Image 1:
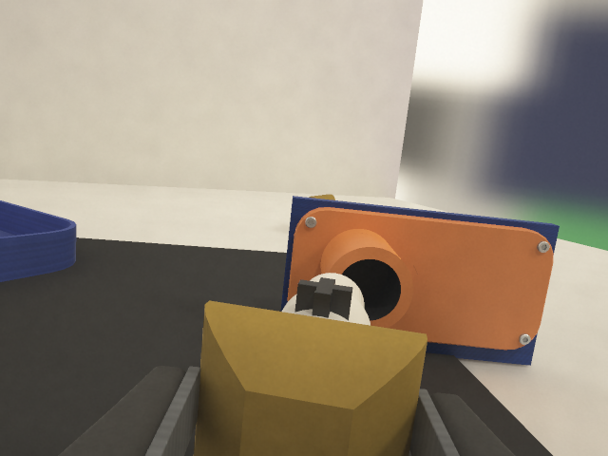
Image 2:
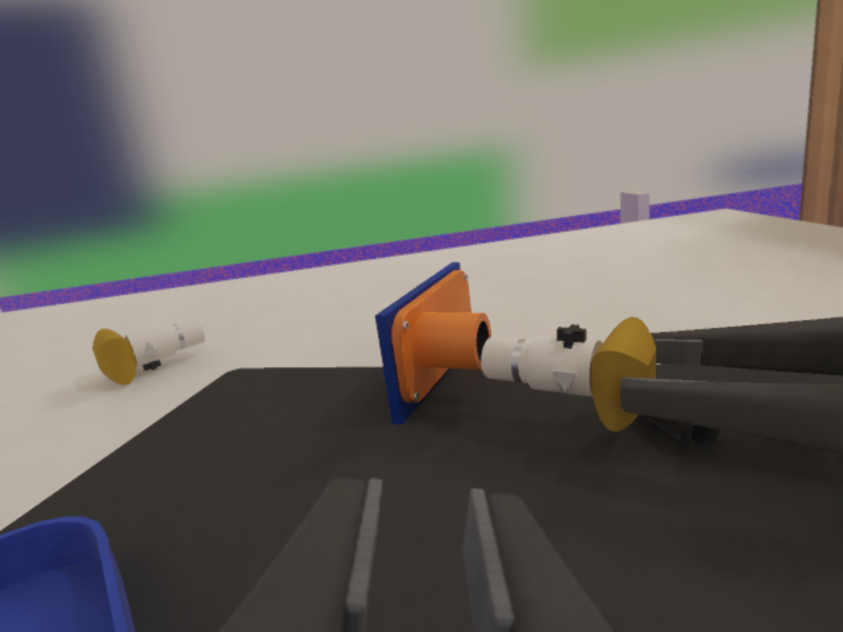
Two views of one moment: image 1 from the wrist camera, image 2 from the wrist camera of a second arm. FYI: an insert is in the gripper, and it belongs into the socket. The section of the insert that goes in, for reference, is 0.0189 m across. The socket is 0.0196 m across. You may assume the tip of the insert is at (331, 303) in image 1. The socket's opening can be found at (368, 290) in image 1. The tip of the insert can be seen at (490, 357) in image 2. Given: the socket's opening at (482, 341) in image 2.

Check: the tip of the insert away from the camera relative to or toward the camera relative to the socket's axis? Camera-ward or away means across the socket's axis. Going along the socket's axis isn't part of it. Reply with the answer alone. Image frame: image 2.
toward
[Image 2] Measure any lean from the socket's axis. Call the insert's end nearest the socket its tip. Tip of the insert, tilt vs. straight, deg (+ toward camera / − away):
-7.8°
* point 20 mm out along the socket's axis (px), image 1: (379, 313)
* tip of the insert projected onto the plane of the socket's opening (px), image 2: (476, 356)
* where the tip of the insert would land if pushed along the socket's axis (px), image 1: (330, 296)
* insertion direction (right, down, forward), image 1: [0.00, -0.18, 0.98]
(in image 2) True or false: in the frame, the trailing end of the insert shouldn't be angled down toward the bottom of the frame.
True
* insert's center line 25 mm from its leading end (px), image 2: (543, 362)
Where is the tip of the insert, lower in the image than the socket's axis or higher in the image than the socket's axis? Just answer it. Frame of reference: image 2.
lower
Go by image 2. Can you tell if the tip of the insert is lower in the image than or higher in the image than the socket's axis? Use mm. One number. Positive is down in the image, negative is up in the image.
7.3
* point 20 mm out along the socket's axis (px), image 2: (524, 342)
